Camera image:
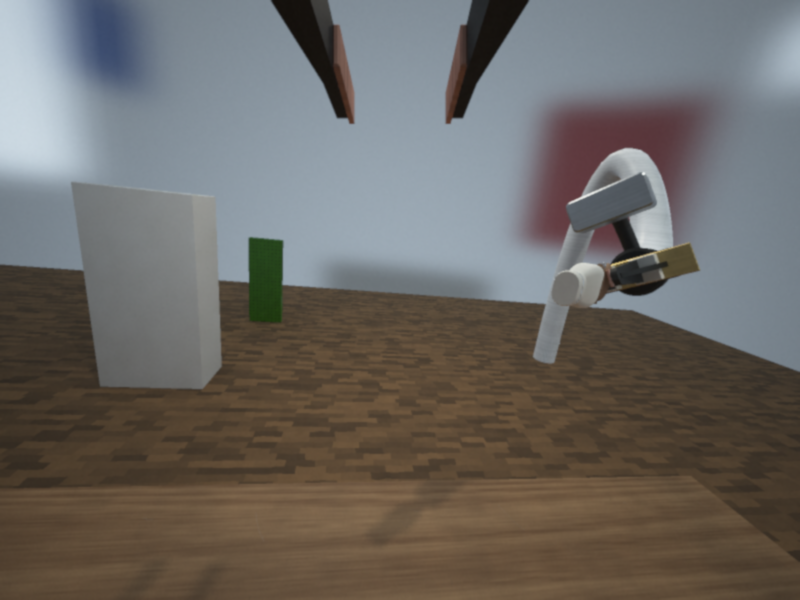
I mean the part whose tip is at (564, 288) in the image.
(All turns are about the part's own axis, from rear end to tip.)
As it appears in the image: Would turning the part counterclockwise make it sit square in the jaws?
yes

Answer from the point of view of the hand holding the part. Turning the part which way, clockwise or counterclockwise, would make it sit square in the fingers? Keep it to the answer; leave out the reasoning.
clockwise

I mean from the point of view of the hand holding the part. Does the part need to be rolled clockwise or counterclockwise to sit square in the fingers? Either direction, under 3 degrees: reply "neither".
clockwise
